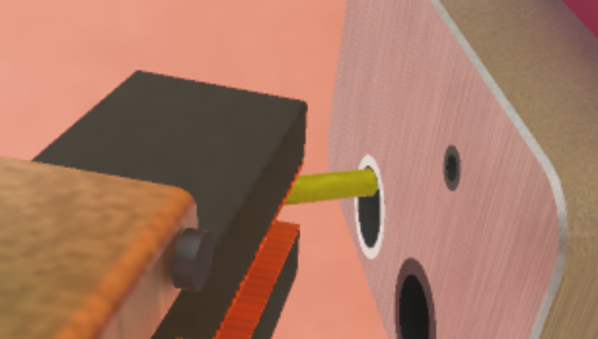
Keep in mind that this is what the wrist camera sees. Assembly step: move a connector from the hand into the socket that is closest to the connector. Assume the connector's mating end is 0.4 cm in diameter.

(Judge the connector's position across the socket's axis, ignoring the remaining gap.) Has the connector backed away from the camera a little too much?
No
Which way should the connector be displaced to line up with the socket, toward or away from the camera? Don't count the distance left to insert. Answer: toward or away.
away
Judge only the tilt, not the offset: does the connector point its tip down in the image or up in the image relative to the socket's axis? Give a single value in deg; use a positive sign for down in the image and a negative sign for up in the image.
-4.9
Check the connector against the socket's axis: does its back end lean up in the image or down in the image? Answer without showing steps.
down
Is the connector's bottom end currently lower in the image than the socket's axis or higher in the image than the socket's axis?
lower
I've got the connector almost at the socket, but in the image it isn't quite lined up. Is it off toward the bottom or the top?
bottom
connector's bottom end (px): (374, 181)
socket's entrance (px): (451, 168)
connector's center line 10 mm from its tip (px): (307, 188)
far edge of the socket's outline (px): (446, 168)
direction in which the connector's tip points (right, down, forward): [0.88, -0.12, 0.47]
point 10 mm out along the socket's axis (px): (390, 168)
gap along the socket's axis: 13.3 mm
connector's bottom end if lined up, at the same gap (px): (369, 168)
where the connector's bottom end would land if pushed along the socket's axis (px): (458, 180)
